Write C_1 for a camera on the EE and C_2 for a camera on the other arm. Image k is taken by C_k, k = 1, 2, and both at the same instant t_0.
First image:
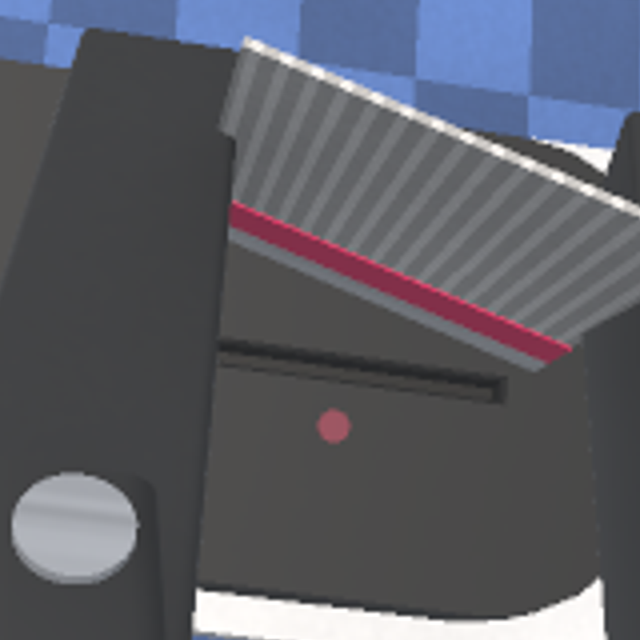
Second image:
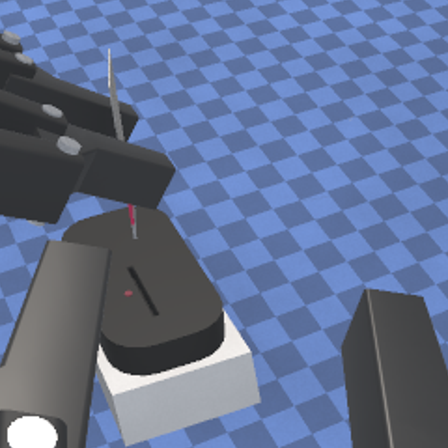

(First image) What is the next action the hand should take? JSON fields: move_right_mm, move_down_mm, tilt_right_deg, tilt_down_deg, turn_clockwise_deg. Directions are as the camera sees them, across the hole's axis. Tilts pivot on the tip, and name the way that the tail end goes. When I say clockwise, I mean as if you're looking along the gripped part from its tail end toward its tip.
{"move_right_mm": 1.7, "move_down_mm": 1.1, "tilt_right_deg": 2, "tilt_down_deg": -1, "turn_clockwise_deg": -16}
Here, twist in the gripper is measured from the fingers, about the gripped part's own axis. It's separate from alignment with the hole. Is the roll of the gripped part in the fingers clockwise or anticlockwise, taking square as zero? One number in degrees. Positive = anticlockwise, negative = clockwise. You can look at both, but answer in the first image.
-15.6
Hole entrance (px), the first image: (340, 368)
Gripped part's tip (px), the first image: (364, 292)
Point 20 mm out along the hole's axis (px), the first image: (389, 317)
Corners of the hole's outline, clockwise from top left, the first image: (175, 335), (504, 380), (502, 400), (172, 355)
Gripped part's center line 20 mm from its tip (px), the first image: (415, 230)
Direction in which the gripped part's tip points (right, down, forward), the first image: [-0.14, 0.30, 0.94]
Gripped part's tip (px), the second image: (133, 214)
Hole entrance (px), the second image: (142, 290)
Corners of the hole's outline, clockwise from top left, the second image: (127, 267), (132, 266), (158, 314), (153, 315)
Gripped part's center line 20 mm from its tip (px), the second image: (121, 143)
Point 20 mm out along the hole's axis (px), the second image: (133, 225)
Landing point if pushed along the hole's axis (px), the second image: (143, 285)
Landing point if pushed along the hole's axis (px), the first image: (314, 350)
